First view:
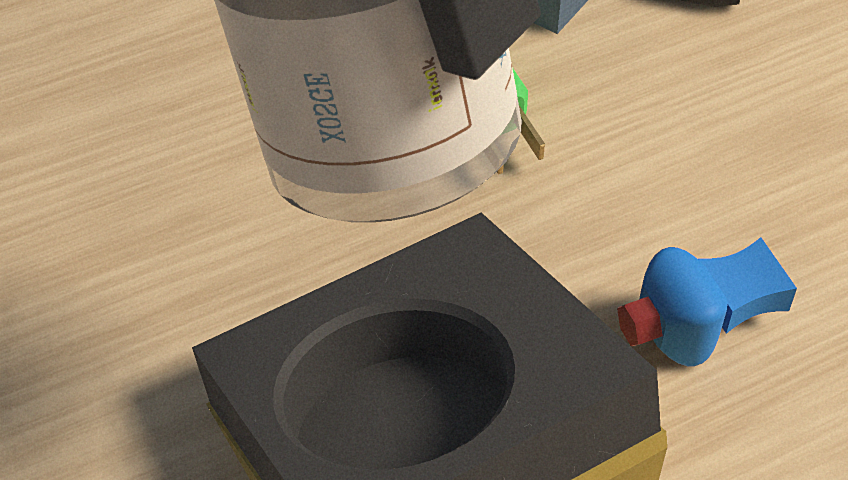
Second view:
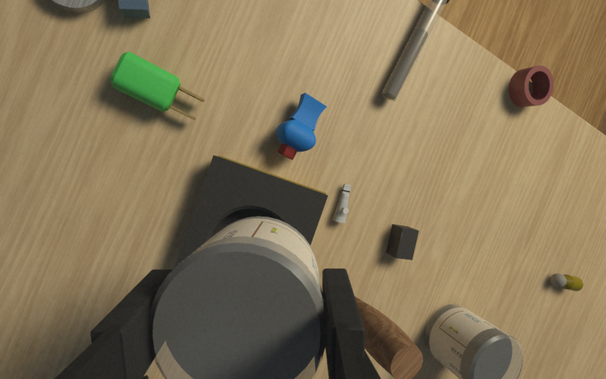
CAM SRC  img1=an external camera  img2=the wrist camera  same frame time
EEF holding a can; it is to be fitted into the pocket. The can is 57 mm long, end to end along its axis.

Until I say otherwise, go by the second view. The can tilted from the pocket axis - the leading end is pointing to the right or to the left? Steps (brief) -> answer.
Leading end at [259, 273]
50 mm back along its center line: [240, 323]
If it were straight, that would be at [245, 318]
The difference has a component of 5.3 px to the left
At about 3.36 px/mm, that's 5.3 / 3.36 = 1.6 mm
Its tail end leans asin(1.6 / 50) = 2° that way, so its leading end points to the right
=> right
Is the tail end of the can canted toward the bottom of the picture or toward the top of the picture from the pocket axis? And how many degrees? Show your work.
Leading end at [259, 273]
50 mm back along its center line: [240, 323]
If it were straight, that would be at [245, 318]
The difference has a component of 5.2 px toward the bottom of the picture
At about 3.3 px/mm, that's 5.2 / 3.3 = 1.6 mm
Its tail end leans asin(1.6 / 50) = 2° that way, so its leading end points toward the top of the picture
=> down, 2 degrees
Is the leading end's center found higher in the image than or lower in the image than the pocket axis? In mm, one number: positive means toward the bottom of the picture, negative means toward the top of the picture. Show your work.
Leading end at [259, 273], pocket at [250, 250]
Gap along the axis ≈ 66.6 mm
Pushed straight in, it lands at [268, 244]
Its miss has a component of 5.7 px toward the top of the picture
Scale that way ≈ 1.58 px/mm
Offset = 5.7 / 1.58 = 3.6 mm
=> -3.6
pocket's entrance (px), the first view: [393, 378]
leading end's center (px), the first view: [395, 148]
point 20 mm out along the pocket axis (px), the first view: [379, 313]
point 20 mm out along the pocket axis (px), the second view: [246, 257]
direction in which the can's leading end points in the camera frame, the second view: [-0.01, -0.07, 1.00]
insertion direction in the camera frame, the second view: [-0.04, -0.03, 1.00]
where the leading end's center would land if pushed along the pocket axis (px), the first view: [441, 388]
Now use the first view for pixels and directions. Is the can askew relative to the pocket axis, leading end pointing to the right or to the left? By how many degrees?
right, 3 degrees
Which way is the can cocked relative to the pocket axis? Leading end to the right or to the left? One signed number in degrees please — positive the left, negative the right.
-3
